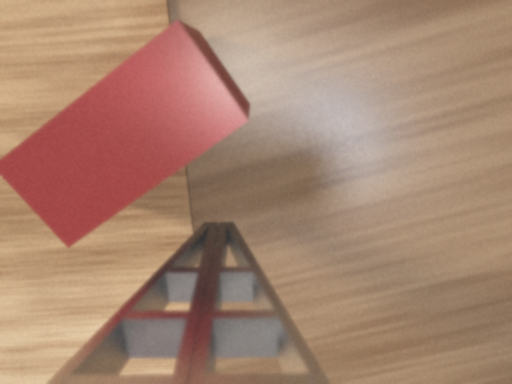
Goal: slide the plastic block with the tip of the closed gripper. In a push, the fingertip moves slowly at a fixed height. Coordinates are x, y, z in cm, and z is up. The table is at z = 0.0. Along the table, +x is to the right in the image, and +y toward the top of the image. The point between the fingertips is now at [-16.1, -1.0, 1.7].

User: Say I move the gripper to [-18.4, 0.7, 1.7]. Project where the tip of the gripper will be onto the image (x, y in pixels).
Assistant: [126, 170]

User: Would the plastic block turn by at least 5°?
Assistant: Yes

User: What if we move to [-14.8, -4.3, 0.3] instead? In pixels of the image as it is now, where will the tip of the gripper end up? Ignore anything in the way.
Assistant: [264, 309]
